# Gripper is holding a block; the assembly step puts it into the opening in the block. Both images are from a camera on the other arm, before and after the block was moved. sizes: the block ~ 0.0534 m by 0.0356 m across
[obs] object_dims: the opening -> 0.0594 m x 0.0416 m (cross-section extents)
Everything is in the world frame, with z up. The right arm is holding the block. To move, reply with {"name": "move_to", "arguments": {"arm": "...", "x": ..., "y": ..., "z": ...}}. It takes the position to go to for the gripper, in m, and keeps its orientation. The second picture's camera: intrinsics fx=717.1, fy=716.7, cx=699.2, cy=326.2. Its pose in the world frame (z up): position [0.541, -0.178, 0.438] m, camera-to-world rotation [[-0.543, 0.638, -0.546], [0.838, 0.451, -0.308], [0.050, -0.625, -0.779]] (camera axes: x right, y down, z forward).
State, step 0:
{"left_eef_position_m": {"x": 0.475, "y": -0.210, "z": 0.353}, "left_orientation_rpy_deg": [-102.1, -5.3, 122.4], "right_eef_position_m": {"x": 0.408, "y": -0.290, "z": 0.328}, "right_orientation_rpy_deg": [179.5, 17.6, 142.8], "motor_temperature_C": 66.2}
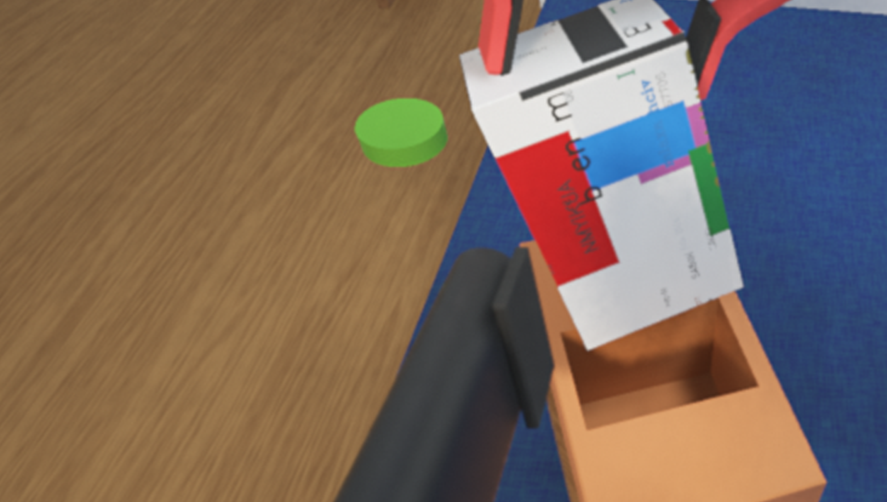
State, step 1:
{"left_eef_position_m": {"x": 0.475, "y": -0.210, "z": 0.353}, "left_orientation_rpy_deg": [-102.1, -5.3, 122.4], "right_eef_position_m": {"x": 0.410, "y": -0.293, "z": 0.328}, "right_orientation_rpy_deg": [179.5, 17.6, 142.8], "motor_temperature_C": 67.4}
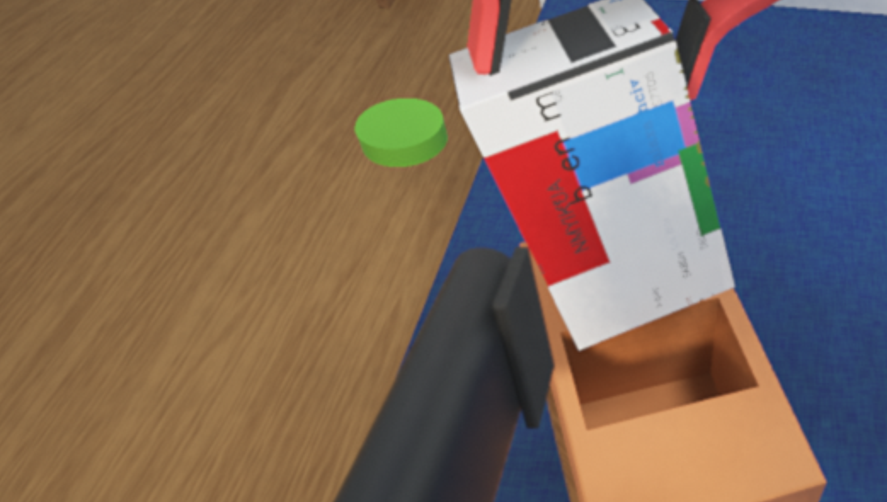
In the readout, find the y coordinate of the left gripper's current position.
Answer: -0.210 m

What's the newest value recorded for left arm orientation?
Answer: [-102.1, -5.3, 122.4]

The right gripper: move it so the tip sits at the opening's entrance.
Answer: {"name": "move_to", "arguments": {"arm": "right", "x": 0.420, "y": -0.280, "z": 0.308}}
